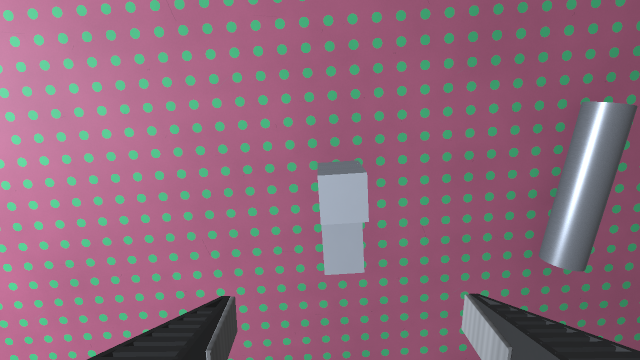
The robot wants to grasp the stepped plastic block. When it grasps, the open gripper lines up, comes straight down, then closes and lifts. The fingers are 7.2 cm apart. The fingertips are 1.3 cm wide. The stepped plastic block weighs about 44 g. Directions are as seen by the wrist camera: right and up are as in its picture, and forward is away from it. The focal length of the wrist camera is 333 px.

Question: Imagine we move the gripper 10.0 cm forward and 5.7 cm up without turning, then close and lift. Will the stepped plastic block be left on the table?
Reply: No

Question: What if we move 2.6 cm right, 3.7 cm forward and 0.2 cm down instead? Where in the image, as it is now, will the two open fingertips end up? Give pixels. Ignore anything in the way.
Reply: (318, 283) and (486, 281)

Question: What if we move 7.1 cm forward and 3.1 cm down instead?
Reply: (270, 318) and (405, 317)

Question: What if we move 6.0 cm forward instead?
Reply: (266, 265) and (411, 264)

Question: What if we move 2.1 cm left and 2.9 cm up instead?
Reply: (170, 221) and (396, 219)

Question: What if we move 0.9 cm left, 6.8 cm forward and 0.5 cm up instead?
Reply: (252, 251) and (390, 249)

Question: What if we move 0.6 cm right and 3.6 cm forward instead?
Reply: (272, 279) and (440, 278)
